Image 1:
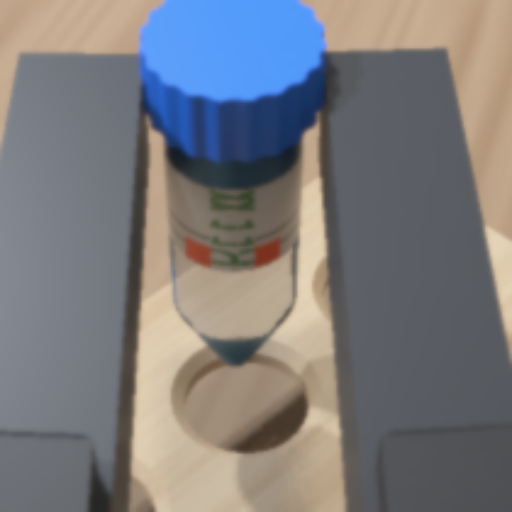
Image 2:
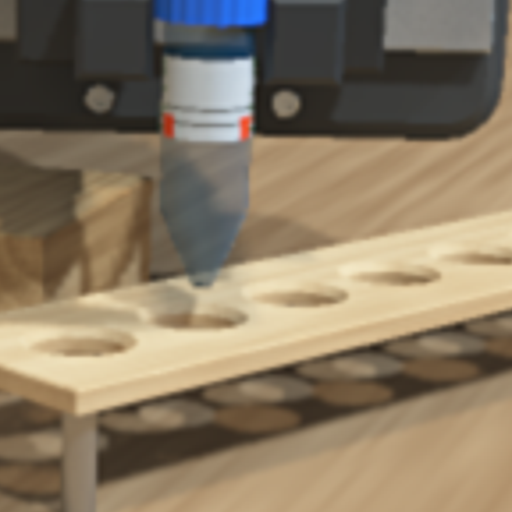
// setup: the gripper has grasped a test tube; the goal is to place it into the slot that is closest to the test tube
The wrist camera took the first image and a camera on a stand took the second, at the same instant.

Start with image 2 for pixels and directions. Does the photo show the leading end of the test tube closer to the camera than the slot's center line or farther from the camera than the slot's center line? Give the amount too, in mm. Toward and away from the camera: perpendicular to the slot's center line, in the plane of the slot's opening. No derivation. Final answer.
Closer, 2 mm
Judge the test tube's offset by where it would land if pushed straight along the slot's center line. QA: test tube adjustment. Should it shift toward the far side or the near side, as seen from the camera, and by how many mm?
Far side, 2 mm
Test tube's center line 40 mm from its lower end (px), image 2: (210, 22)
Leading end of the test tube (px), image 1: (235, 355)
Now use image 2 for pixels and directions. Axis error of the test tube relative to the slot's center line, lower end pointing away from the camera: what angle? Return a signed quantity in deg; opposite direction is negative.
0
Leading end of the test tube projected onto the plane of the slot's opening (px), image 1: (235, 381)
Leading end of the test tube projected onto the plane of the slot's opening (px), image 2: (200, 319)
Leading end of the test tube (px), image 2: (201, 285)
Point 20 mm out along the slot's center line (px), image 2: (195, 188)
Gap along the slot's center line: 5 mm
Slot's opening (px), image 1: (246, 395)
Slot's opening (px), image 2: (191, 316)
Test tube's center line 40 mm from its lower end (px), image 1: (233, 103)
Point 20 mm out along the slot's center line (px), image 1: (246, 290)
